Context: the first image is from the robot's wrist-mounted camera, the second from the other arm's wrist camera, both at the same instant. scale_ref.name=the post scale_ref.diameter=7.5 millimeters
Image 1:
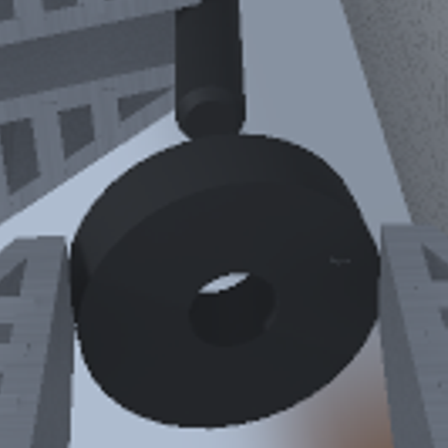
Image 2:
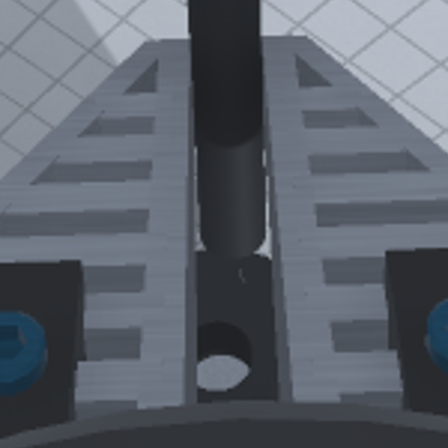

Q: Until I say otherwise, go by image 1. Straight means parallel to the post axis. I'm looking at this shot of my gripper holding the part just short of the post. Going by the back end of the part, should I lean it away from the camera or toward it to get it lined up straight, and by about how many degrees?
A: Away from the camera, 2°

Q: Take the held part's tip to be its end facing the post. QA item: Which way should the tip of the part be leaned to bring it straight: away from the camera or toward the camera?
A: The tip should be leaned 2° toward the camera.

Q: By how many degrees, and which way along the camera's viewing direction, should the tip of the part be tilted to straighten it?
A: 2° toward the camera

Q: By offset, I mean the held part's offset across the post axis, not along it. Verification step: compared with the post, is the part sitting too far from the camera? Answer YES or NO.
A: YES

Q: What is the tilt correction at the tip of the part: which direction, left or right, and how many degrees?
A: Right, 11°

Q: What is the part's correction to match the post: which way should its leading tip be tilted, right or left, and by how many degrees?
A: Right, 11 degrees

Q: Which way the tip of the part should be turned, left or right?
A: It should be turned to the right.
